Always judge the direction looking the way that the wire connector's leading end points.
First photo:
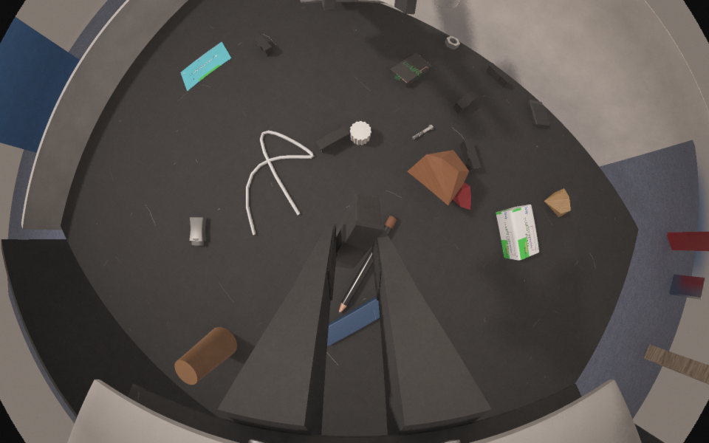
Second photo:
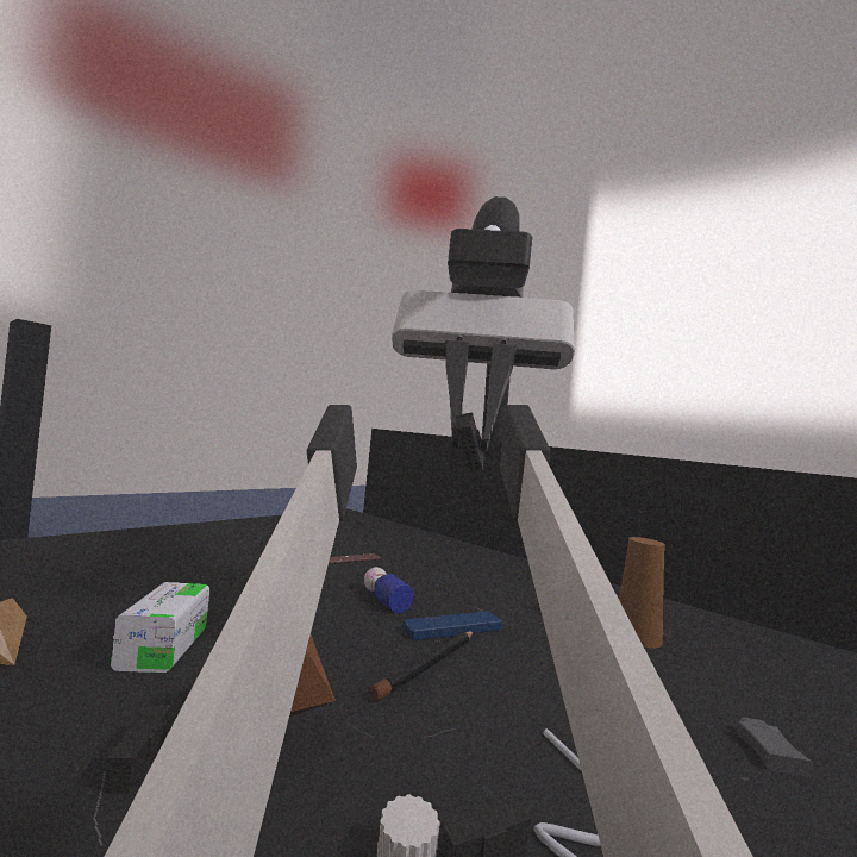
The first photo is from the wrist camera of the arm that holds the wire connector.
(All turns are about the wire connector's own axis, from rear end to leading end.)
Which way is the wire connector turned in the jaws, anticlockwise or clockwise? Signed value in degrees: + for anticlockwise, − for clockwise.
-18.1
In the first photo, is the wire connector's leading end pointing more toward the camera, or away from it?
Away
